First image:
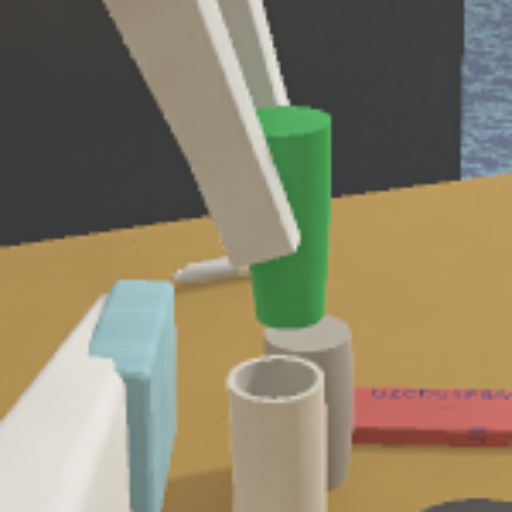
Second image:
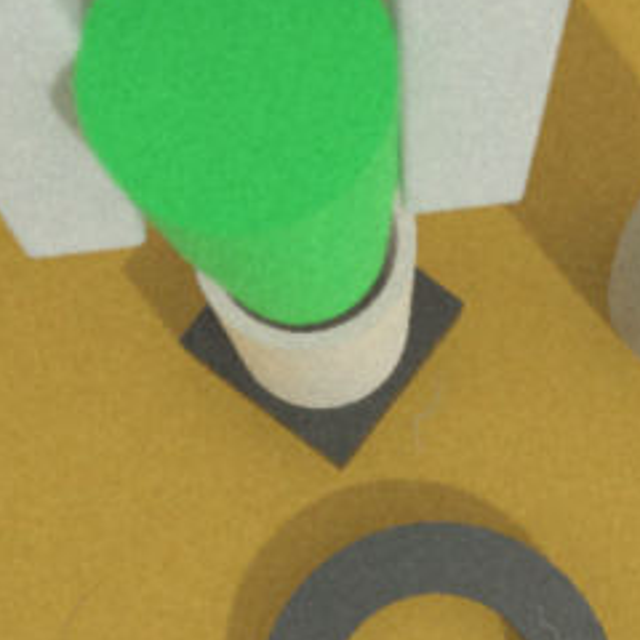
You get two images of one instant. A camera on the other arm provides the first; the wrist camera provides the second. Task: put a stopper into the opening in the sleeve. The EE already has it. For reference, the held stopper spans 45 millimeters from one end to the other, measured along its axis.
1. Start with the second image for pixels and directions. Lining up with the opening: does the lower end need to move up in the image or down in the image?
up
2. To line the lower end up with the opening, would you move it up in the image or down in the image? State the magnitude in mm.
up, 3.7 mm
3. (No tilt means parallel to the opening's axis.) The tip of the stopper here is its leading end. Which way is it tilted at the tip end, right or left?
right
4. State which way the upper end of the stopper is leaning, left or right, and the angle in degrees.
Left, 2 degrees
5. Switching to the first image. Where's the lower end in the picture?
(290, 313)
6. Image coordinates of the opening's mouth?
(275, 378)
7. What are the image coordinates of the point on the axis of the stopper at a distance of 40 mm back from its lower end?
(284, 145)
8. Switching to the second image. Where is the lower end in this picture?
(299, 237)
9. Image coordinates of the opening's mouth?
(303, 239)
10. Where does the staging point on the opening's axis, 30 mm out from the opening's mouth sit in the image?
(286, 156)
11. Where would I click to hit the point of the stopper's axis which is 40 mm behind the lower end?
(245, 101)
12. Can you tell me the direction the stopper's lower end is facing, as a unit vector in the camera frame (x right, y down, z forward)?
[0.05, 0.05, 1.00]
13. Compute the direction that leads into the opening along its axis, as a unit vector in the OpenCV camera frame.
[0.01, 0.06, 1.00]
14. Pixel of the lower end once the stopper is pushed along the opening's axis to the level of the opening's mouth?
(307, 275)
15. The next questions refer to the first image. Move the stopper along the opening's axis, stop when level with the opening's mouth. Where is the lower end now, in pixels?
(291, 378)
